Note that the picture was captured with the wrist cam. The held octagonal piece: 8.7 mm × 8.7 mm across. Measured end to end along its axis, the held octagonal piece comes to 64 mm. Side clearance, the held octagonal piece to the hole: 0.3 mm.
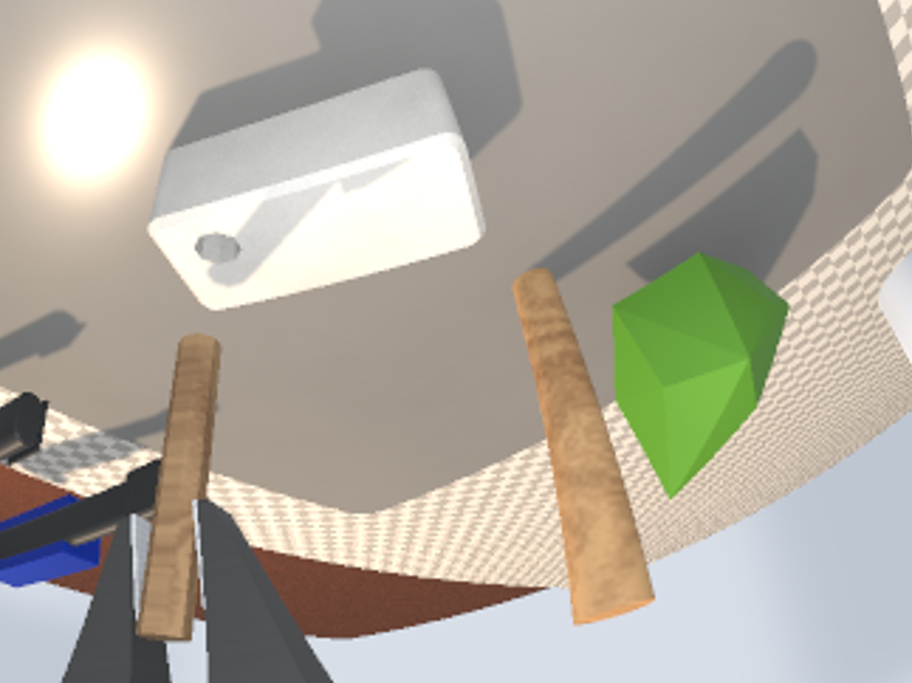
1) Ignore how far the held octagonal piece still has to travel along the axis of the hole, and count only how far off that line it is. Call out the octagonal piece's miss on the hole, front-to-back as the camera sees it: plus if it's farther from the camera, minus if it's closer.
+18 mm
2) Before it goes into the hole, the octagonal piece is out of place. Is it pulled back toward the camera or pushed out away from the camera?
Pushed out
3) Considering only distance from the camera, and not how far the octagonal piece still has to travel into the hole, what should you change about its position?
Move it closer to the camera
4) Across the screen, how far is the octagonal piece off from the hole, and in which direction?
1 mm to the left
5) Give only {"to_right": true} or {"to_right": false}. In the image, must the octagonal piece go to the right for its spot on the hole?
{"to_right": true}
